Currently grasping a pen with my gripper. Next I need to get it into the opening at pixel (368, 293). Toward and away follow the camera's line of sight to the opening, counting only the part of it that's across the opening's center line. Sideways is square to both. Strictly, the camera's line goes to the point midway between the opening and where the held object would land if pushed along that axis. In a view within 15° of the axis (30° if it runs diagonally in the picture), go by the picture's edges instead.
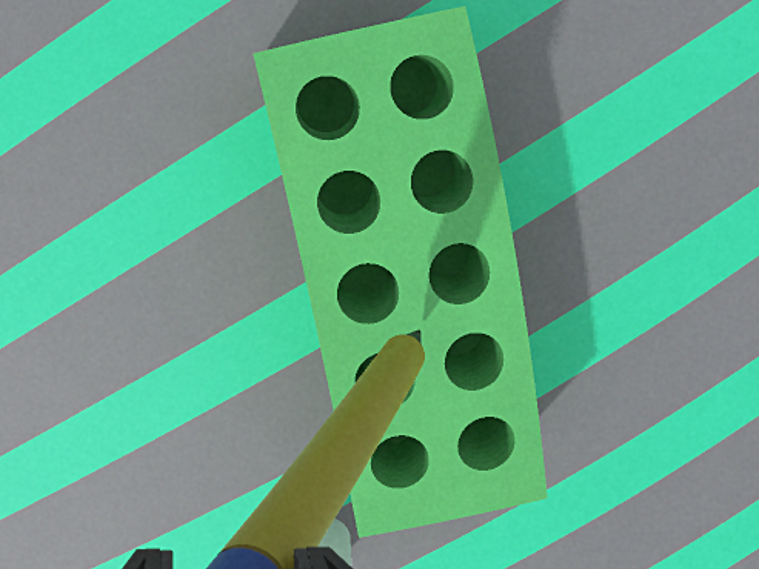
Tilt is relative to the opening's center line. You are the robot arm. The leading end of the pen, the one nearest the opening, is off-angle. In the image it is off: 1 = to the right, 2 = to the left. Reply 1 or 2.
1

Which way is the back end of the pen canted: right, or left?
It's canted left.

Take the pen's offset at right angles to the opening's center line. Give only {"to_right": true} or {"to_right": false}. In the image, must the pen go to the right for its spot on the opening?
{"to_right": false}

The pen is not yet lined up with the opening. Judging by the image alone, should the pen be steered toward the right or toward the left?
Toward the left

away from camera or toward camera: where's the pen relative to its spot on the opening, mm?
away from camera, 12.3 mm

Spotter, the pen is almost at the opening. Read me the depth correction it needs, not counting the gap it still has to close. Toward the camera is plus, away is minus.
+12.3 mm

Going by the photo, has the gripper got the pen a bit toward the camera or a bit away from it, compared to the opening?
A bit away from the camera, 12.3 mm.

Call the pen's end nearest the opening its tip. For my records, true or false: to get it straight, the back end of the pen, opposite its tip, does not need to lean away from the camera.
False

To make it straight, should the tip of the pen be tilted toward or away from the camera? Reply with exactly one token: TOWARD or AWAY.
TOWARD

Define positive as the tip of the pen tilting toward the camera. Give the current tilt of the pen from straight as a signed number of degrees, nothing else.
-7
